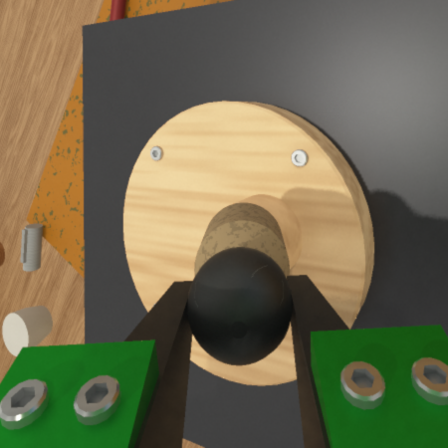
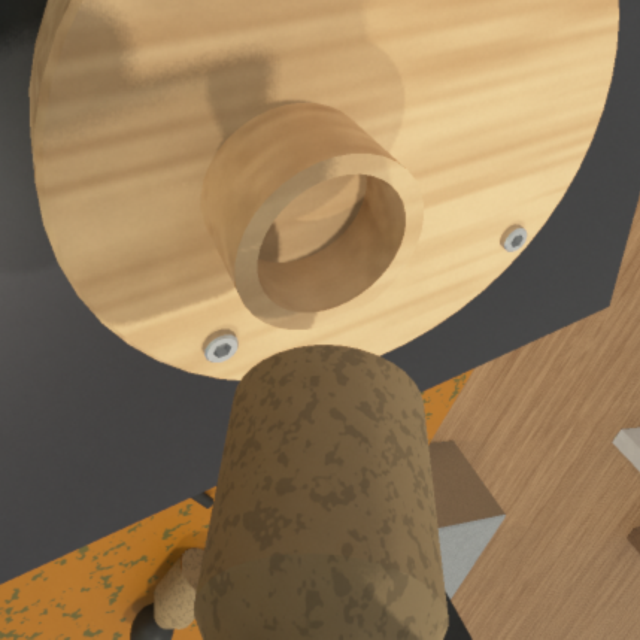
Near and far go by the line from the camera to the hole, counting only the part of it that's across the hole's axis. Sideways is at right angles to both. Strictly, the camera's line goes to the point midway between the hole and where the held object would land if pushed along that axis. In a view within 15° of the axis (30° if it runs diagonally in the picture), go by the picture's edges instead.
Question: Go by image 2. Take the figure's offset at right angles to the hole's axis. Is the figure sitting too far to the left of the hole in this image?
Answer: Yes
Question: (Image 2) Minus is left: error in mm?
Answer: -12 mm
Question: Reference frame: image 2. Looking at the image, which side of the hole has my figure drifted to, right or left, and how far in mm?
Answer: Left, 12 mm
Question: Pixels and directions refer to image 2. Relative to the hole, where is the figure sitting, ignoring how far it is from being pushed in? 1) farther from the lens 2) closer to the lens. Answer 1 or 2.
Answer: 1
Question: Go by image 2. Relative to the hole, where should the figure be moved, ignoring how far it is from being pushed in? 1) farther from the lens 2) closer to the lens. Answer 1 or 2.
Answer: 2
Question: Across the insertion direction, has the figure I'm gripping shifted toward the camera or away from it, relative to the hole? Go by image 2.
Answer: It has shifted away from the camera.
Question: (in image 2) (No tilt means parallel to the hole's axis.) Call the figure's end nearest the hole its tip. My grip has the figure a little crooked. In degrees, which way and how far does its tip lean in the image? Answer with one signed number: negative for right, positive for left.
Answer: -26°
